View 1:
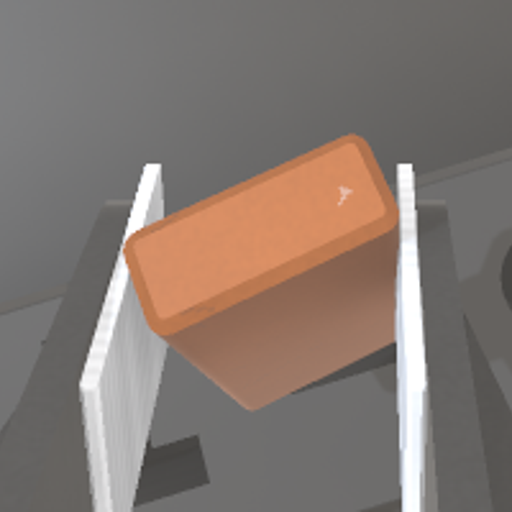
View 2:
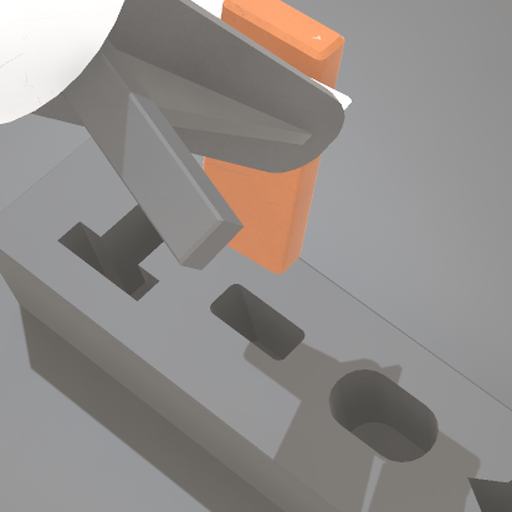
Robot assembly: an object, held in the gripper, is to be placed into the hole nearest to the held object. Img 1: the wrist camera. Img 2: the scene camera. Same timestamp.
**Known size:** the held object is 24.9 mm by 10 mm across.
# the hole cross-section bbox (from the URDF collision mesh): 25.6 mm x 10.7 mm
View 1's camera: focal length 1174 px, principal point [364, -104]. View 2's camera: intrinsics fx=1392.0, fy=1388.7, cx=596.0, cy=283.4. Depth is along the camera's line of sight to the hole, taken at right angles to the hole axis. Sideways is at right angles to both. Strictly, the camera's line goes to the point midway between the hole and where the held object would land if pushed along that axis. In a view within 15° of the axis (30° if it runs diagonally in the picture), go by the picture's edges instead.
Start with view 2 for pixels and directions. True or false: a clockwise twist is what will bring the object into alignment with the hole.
True
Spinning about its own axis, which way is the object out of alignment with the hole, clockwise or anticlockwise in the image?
It's out anticlockwise.
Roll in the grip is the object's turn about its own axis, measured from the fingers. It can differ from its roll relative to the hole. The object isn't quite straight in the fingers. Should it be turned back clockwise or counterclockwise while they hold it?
It should be turned back clockwise, 25 degrees.
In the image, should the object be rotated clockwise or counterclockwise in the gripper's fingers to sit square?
clockwise
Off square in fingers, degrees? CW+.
-25°
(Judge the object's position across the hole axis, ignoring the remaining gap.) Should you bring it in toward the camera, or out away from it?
In toward the camera
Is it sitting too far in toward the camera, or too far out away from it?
Too far out away from it
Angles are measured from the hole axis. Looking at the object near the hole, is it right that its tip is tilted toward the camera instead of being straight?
Yes
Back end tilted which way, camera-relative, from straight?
Away from the camera.
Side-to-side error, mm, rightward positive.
3 mm
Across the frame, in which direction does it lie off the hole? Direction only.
right
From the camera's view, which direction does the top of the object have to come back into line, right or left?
Left
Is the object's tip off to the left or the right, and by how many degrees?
The left, 16°
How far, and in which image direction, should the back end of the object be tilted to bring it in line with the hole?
16° to the left
